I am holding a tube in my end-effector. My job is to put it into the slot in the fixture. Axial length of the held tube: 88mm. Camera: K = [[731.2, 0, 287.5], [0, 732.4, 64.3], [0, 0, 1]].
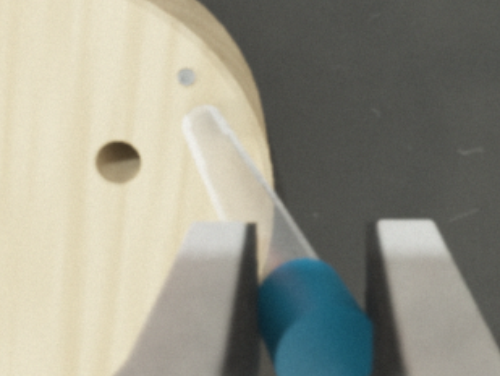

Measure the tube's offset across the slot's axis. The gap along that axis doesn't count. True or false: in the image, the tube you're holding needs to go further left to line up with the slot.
True

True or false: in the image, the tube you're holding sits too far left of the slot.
False

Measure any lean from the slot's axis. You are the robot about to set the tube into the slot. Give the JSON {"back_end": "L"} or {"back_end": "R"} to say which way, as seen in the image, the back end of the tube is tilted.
{"back_end": "R"}

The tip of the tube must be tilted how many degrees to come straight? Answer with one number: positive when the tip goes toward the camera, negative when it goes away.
+3.8°

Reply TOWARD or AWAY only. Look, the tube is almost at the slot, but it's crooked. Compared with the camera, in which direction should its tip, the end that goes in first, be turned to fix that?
TOWARD

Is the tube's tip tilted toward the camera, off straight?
No.

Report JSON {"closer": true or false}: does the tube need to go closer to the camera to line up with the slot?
{"closer": false}

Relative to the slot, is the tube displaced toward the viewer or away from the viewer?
Toward the viewer
